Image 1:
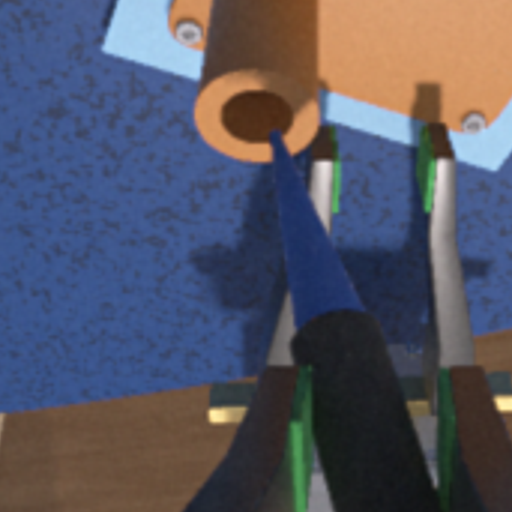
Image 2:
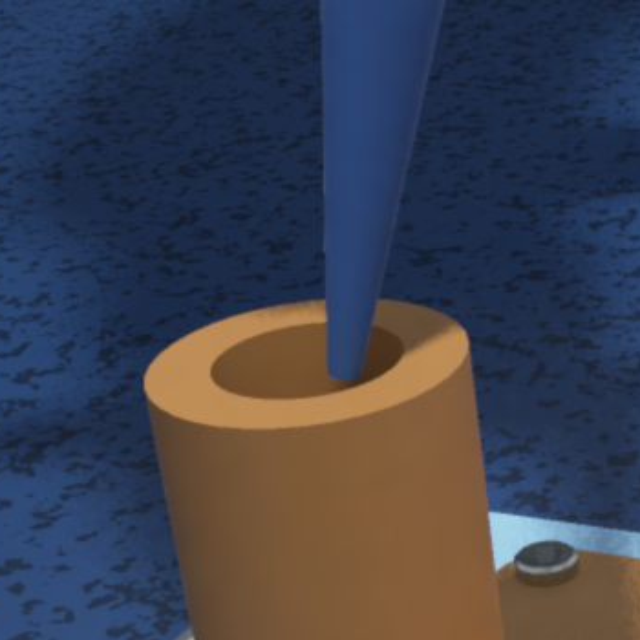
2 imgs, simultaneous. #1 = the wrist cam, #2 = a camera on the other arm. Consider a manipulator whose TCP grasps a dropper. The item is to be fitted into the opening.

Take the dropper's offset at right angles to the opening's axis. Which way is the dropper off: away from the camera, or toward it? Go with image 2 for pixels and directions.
toward
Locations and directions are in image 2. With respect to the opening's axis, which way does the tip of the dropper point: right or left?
left
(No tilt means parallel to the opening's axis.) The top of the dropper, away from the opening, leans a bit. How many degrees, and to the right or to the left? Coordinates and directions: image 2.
13° to the right
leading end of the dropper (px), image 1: (274, 134)
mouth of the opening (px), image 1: (256, 117)
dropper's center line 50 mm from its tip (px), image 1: (346, 375)
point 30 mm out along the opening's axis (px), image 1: (247, 253)
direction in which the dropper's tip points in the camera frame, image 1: [-0.26, -0.69, 0.68]
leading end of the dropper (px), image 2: (344, 373)
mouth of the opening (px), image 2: (307, 359)
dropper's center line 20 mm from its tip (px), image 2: (374, 75)
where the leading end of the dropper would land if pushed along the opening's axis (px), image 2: (344, 378)
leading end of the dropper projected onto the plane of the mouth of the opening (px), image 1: (274, 132)
